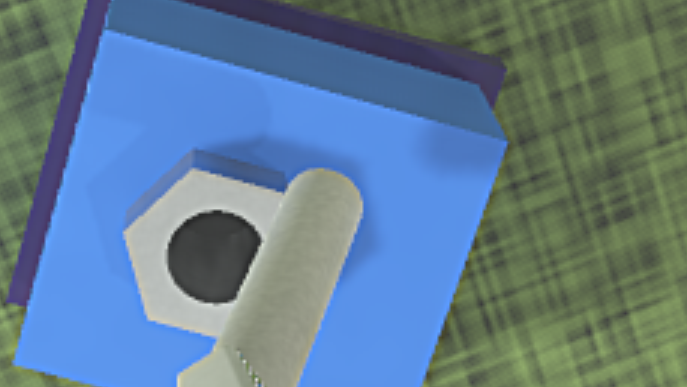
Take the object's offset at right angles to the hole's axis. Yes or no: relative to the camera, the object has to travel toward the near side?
No
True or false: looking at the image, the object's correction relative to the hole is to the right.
False
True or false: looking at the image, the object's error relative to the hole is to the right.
True
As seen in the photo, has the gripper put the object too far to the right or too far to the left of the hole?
It has put it too far to the right.
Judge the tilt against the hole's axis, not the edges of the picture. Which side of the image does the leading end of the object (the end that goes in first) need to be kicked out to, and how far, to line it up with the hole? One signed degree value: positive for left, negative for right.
15°
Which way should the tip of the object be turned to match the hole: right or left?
Left
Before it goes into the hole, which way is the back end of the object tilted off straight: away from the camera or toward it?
The back end is tilted 8° away from the camera.
